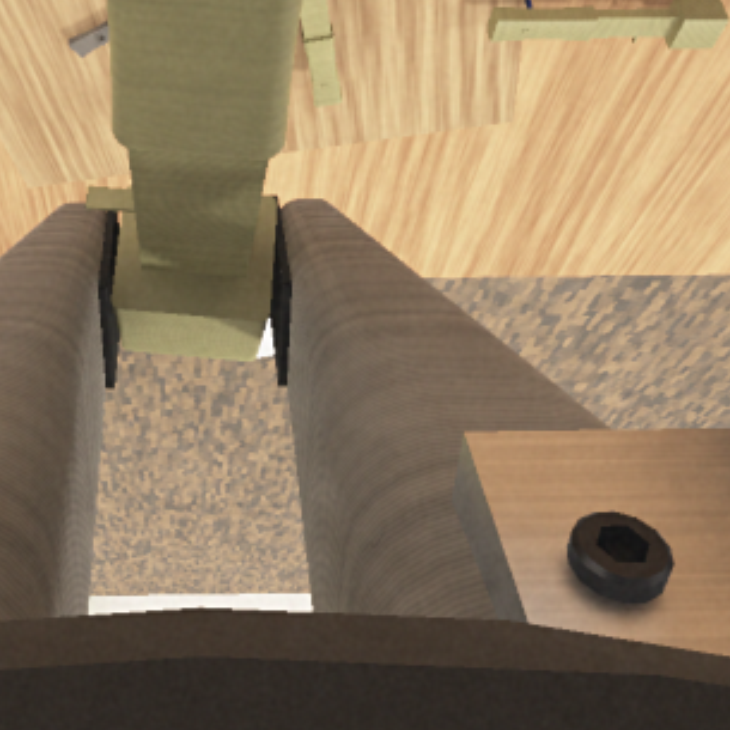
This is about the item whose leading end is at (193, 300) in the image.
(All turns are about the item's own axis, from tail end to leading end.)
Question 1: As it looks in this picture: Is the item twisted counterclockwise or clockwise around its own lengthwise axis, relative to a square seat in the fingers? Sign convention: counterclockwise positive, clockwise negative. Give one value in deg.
-6
